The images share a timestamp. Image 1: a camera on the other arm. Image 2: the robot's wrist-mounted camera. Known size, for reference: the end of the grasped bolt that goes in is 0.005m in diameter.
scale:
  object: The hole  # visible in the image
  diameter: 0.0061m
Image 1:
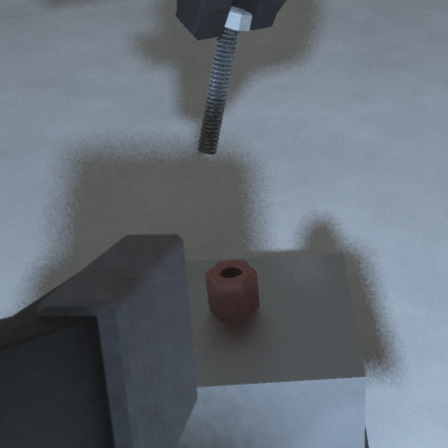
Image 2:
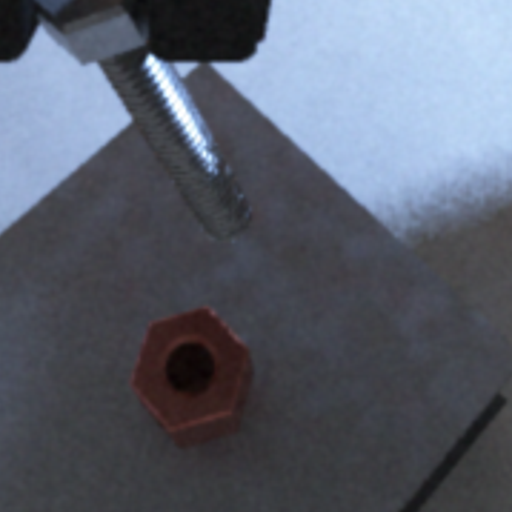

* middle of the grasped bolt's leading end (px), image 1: [206, 152]
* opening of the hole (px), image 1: [230, 271]
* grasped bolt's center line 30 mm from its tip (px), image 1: [229, 29]
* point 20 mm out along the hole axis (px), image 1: [224, 209]
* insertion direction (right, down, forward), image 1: [0.01, 0.88, 0.47]
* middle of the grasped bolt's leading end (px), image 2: [227, 220]
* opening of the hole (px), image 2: [189, 366]
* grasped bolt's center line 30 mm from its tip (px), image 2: [112, 22]
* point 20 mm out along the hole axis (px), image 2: [172, 323]
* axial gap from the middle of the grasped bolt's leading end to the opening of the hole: 40 mm
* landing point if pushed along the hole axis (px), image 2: [246, 329]
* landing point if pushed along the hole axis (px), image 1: [222, 286]

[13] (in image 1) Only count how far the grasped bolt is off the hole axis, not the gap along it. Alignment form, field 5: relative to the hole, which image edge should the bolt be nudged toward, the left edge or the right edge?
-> Right edge

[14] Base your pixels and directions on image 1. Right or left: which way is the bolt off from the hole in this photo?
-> It's off to the left.

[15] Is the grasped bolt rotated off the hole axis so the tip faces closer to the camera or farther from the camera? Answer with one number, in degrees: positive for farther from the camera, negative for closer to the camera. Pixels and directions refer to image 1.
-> -1

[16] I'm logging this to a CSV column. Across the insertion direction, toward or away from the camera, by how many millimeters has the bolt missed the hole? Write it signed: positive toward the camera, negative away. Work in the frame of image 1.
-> 8

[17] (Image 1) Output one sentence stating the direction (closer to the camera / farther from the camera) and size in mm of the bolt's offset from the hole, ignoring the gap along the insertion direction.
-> The bolt is 8 mm closer to the camera.

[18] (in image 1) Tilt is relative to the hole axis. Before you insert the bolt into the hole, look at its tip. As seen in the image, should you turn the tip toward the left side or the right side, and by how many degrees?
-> The right side, 16 degrees

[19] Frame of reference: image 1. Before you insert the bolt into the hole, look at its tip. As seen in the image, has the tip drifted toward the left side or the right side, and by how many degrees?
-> The left side, 16 degrees

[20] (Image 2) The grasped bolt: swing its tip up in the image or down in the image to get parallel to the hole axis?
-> up

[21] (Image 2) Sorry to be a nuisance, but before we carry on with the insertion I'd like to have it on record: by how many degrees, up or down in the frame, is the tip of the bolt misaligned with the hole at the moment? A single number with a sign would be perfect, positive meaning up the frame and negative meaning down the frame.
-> -9°
